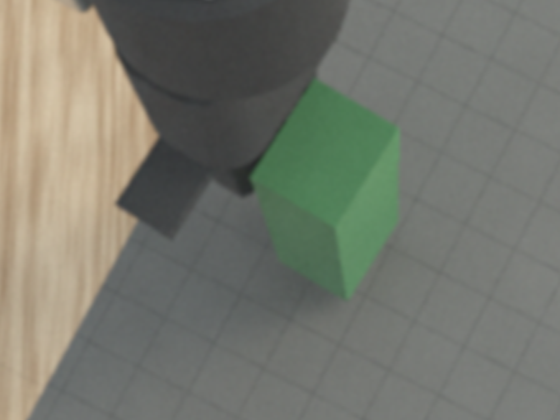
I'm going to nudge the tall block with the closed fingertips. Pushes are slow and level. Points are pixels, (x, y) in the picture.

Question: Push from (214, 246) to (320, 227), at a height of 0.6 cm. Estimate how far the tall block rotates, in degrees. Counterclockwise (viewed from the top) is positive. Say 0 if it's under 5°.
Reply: 0
